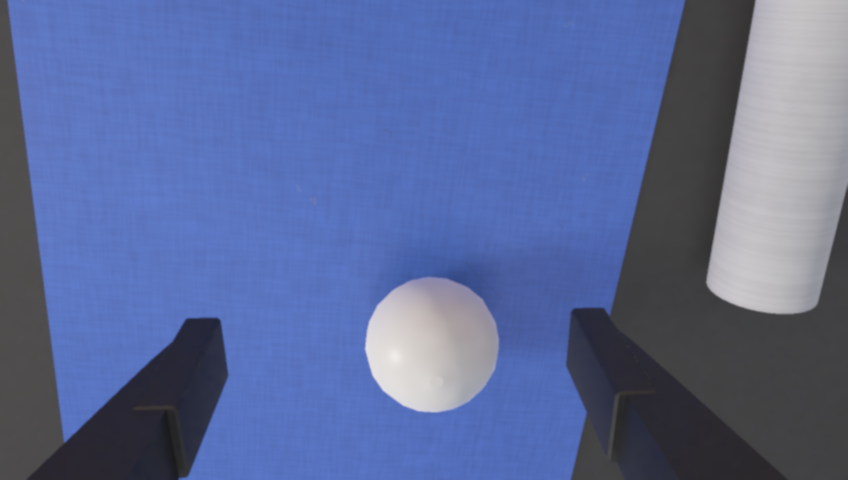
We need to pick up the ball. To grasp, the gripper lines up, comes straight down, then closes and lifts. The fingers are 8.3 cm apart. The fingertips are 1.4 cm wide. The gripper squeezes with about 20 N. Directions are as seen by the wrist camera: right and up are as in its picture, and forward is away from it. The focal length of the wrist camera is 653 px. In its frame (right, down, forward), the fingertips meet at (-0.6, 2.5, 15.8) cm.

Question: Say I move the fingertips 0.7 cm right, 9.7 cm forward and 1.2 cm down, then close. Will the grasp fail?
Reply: No.
